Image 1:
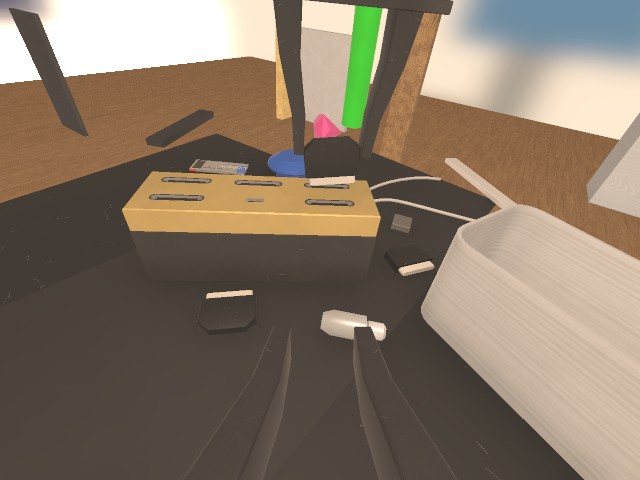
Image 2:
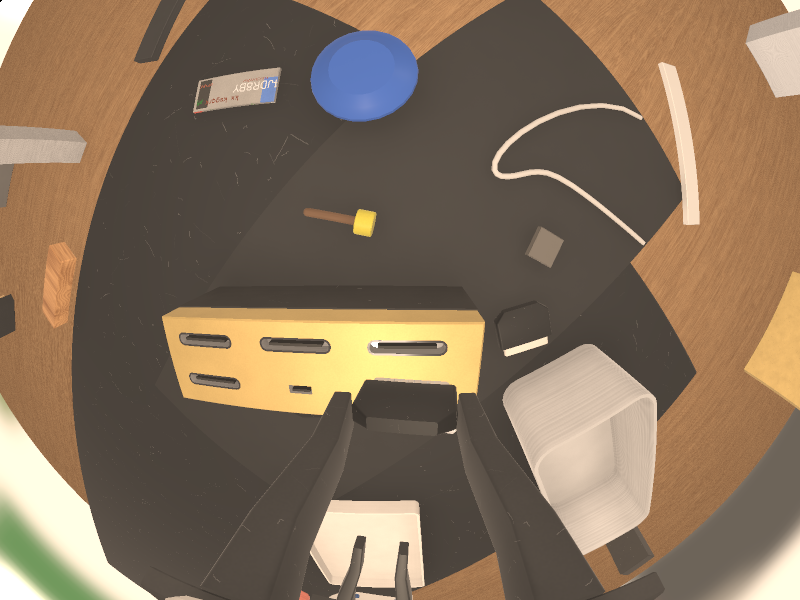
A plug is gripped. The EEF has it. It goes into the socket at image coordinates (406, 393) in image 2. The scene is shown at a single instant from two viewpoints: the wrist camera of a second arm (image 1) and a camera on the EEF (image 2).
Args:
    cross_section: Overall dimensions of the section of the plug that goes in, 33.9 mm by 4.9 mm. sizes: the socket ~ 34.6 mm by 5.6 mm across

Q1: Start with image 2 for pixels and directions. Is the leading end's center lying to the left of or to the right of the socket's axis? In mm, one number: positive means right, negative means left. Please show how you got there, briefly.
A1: Leading end at [411, 384], socket at [406, 393]
Gap along the axis ≈ 9.8 mm
Pushed straight in, it lands at [411, 373]
Its miss has a component of 4.4 px right
Scale that way ≈ 2.09 px/mm
Offset = 4.4 / 2.09 = 2.1 mm
Final answer: 2.1

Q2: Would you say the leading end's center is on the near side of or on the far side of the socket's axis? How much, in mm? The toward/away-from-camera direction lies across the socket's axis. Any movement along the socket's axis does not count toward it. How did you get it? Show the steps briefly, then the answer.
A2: Image 2: leading end at [411, 384], socket at [406, 393]
Image 1: leading end at [332, 183], socket at [329, 202]
Let g be the gap along the axis, d the offset away from image 2's camera, and s the offset to the right in image 2
s ≈ 2.1 mm
In image 2 it looks -4.3 mm out along the axis: 0.55 g + 0.84 d - 0.01 s = -4.3
In image 1 it looks 14.5 mm out along the axis: 0.85 g - 0.52 d + 0.09 s = 14.5
Solving: g = 9.8 mm, d = -11.5 mm
Final answer: 11.5 mm to the near side

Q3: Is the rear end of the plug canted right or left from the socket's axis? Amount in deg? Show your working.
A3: Leading end at [411, 384]
30 mm back along its center line: [402, 422]
If it were straight, that would be at [412, 426]
The difference has a component of 9.8 px left
At about 2.79 px/mm, that's 9.8 / 2.79 = 3.5 mm
Its rear end leans asin(3.5 / 30) = 7° that way, so its leading end points right
Final answer: 7° left

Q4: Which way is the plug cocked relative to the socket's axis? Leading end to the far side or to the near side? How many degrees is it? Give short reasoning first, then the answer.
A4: Leading end at [411, 384]
30 mm back along its center line: [402, 422]
If it were straight, that would be at [412, 426]
The difference has a component of 4.3 px to the near side
At about 2.13 px/mm, that's 4.3 / 2.13 = 2.0 mm
Its rear end leans asin(2.0 / 30) = 4° that way, so its leading end points to the far side
Final answer: 4° to the far side
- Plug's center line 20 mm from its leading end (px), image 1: [331, 157]
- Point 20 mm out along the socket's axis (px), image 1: [332, 178]
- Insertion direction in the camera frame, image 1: [-0.08, 0.77, 0.63]
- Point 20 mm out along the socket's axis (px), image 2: [406, 418]
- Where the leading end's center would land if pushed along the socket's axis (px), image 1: [330, 194]
